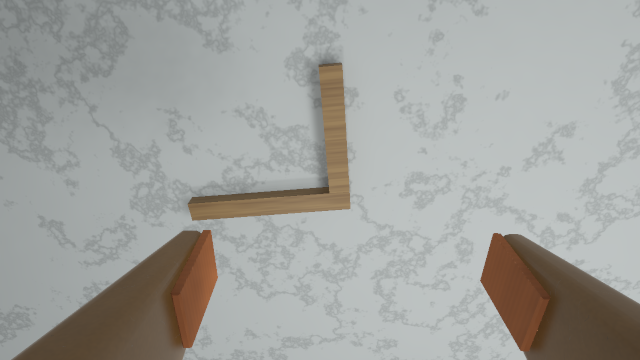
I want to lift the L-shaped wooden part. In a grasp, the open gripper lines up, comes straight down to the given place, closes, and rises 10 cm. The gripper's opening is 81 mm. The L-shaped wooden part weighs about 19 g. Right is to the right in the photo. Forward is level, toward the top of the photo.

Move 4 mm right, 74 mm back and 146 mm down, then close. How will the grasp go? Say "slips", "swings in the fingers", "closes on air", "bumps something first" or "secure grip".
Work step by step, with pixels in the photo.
Open fingertips: (283, 211) and (390, 212)
Their height above the table: 6 mm
Way in: a finger hits the L-shaped wooden part at (280, 214).
Answer: bumps something first

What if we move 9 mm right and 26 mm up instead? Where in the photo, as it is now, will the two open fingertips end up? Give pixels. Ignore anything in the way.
(222, 325) and (569, 329)

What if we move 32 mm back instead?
(227, 331) and (466, 333)

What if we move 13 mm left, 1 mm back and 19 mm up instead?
(145, 306) and (466, 310)

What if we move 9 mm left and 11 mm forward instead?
(178, 223) and (461, 227)

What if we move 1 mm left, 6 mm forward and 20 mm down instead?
(225, 202) and (462, 205)

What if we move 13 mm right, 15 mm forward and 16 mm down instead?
(261, 184) and (512, 187)

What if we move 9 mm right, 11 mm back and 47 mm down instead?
(267, 205) and (454, 208)

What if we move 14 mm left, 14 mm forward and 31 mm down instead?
(193, 168) and (418, 171)
